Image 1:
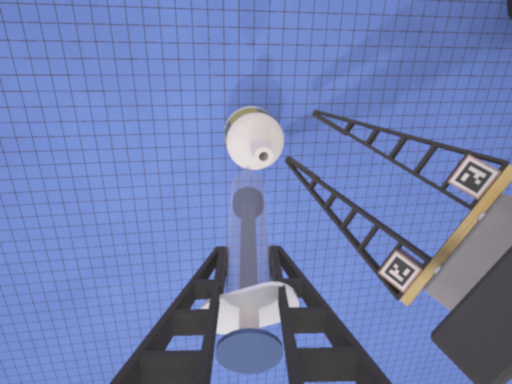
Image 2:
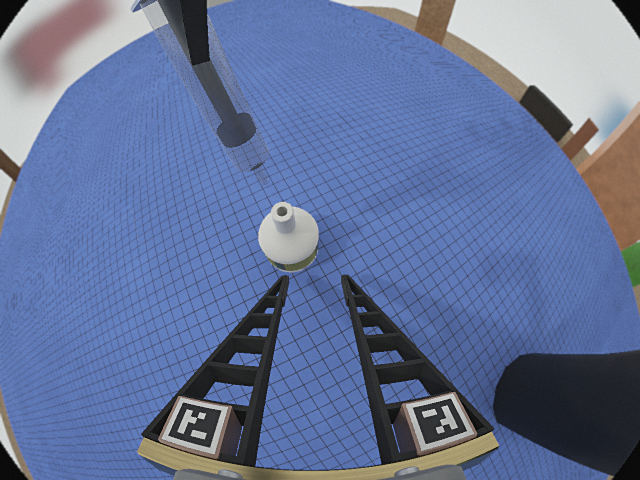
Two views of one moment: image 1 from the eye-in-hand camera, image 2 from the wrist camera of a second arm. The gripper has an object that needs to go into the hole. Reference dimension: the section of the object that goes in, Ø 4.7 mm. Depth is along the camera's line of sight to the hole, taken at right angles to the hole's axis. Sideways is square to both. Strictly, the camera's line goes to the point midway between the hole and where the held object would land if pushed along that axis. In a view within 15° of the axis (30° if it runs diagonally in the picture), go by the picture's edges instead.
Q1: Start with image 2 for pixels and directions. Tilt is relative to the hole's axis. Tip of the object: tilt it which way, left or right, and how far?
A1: 9° to the left
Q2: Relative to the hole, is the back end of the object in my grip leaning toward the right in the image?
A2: No
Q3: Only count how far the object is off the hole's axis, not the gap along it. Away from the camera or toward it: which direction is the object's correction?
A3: Toward the camera.
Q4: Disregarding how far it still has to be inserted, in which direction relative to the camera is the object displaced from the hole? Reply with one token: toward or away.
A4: away
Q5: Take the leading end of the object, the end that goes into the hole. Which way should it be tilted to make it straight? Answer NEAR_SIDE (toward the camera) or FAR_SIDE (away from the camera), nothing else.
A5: FAR_SIDE
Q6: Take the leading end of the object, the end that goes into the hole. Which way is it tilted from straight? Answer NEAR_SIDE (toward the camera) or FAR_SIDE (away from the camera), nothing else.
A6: NEAR_SIDE
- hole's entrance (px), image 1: (263, 156)
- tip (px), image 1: (247, 168)
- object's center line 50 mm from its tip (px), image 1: (248, 225)
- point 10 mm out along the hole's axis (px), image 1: (267, 162)
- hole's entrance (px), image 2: (282, 211)
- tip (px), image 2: (265, 182)
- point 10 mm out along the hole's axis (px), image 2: (279, 200)
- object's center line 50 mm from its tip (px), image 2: (218, 95)
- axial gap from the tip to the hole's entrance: 13.1 mm
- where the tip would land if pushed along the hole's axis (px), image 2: (269, 196)
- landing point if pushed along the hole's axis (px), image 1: (244, 160)
